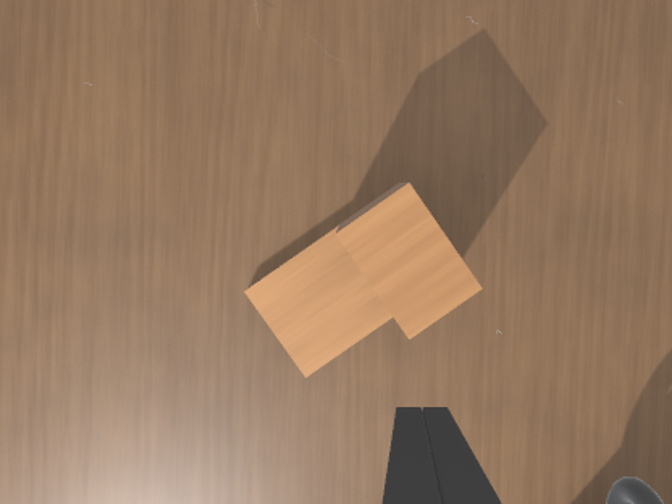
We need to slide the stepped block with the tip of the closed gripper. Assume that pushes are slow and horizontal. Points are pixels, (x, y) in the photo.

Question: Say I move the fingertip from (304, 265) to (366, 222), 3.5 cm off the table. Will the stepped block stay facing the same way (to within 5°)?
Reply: No.
